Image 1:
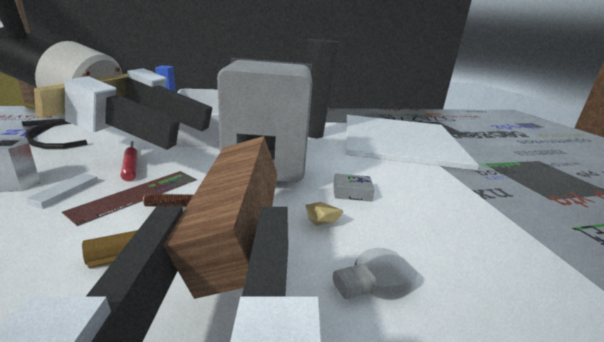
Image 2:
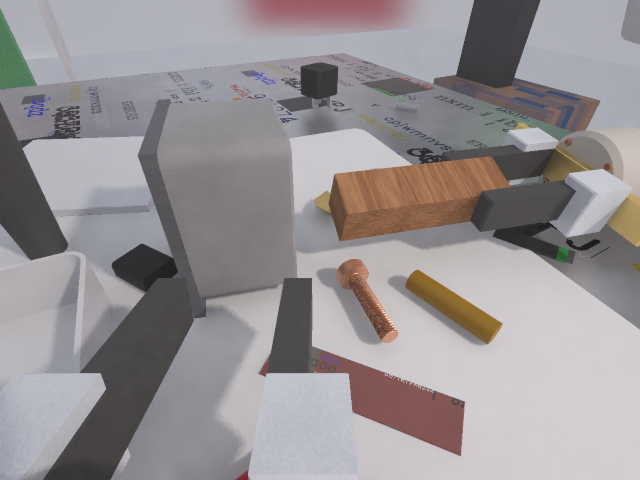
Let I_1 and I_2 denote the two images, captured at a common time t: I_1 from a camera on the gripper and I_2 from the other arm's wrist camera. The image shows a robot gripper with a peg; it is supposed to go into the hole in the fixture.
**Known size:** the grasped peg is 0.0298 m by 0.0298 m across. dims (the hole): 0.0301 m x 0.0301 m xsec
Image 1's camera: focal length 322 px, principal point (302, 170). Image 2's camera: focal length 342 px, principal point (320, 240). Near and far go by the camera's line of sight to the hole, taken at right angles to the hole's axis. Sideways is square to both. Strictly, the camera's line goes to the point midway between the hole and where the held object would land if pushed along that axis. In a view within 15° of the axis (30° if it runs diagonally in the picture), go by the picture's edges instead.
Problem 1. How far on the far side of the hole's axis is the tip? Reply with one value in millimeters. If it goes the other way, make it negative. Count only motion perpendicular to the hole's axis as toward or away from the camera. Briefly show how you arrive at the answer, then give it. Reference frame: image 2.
Image 2: tip at (336, 208), hole at (287, 224)
Image 1: tip at (251, 160), hole at (256, 153)
Let g be the gap along the axis, d the offset away from image 2's camera, and s the offset downward in image 2
s ≈ -5.4 mm
In image 2 it looks 31.0 mm out along the axis: 0.99 g - 0.11 d = 31.0
In image 1 it looks -1.7 mm across the axis (right is positive): 0.95 d - 0.33 s = -1.7
Solving: g = 30.9 mm, d = -3.7 mm
Answer: -3.7

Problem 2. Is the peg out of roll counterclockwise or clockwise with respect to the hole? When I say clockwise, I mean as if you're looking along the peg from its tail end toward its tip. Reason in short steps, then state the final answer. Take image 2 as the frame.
Across its tip, its midline runs from (331, 190) to (342, 227)
Matched to the hole, that would run from (330, 196) to (343, 221)
So it's rolled about 20° counterclockwise
Answer: Counterclockwise

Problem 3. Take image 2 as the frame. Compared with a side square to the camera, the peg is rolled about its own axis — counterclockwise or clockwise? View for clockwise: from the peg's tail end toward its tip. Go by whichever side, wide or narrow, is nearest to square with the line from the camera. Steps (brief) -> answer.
Across its tip, its midline runs from (331, 190) to (342, 227)
Square to the camera, that would run from (333, 185) to (339, 231)
So it's rolled about 35° clockwise
Answer: Clockwise

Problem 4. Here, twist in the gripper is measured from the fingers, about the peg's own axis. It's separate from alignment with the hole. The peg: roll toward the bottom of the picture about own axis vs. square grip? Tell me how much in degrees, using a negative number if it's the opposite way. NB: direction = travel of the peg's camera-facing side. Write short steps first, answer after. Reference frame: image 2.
Across its tip, its midline runs from (331, 190) to (342, 227)
Square in the fingers, that would run from (330, 195) to (343, 223)
So it's rolled about 16° toward the bottom of the picture
Answer: 16

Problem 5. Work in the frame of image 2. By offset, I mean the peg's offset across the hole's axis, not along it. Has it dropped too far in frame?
No

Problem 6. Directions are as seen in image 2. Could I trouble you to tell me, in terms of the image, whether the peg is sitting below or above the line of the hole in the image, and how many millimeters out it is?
Above, 5.4 mm

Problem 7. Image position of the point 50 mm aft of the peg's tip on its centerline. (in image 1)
(238, 195)

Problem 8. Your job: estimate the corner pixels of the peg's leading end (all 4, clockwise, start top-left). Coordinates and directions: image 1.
(224, 147), (263, 136), (276, 173), (239, 183)

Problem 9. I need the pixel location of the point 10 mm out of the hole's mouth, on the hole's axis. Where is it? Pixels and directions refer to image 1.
(254, 158)

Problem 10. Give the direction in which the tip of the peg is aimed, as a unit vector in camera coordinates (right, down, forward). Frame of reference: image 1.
[0.00, -0.42, 0.91]

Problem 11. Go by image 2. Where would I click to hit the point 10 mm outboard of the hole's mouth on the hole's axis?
(303, 221)

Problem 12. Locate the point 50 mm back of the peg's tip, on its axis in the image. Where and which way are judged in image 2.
(411, 198)

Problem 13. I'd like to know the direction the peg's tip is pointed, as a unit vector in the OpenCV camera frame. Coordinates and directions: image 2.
[-0.97, 0.14, -0.20]

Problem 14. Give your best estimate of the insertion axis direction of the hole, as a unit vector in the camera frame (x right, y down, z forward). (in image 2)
[-0.97, 0.14, -0.20]

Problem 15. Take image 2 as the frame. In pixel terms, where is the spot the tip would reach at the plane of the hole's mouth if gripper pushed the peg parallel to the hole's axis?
(287, 215)

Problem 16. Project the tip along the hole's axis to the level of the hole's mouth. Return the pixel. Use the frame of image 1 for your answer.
(256, 145)
